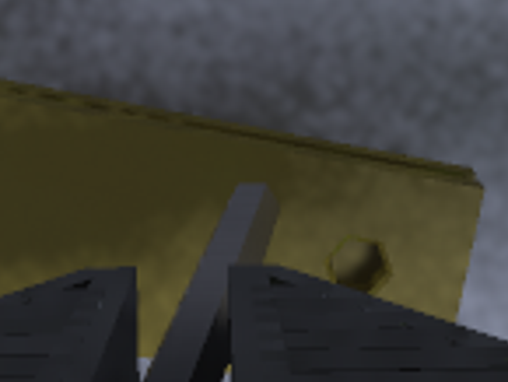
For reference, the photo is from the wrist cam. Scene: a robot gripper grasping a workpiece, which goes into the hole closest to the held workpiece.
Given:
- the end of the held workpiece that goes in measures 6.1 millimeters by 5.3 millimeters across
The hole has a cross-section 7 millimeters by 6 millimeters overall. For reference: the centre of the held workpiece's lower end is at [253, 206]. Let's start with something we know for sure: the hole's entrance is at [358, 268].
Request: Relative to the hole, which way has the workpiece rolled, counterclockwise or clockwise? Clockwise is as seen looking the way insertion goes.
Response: counterclockwise
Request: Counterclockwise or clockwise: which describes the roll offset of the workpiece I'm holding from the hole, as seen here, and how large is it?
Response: Counterclockwise, 11.4°.
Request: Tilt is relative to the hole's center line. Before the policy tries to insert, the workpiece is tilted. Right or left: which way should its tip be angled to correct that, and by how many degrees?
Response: Left, 6.1 degrees
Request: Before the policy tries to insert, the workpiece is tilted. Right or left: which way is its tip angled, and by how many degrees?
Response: Right, 6.1 degrees
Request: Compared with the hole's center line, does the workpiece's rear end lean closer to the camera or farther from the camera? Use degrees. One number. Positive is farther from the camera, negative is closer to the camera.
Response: 0.2
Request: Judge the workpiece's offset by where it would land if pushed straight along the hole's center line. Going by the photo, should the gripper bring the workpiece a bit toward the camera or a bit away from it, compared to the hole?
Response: A bit away from the camera, 12.3 mm.
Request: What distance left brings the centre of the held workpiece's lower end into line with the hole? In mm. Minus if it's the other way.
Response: -10.9
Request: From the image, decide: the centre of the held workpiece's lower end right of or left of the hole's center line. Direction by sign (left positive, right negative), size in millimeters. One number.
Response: 10.9
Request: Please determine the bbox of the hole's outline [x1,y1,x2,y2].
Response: [330, 241, 386, 294]
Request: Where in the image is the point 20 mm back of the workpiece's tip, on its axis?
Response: [230, 262]
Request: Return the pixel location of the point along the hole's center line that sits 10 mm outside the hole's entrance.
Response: [364, 294]
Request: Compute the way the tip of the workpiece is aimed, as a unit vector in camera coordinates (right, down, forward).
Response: [0.10, -0.14, 0.98]
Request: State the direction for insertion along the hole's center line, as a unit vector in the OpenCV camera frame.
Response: [0.00, -0.12, 0.99]
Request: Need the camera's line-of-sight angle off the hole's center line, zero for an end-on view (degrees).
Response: 17.0
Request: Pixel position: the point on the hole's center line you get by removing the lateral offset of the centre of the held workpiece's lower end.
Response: [367, 304]
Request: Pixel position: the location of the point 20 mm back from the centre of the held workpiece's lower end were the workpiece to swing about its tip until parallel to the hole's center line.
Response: [252, 259]
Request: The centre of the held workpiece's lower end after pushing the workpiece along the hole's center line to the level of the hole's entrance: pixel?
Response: [253, 177]
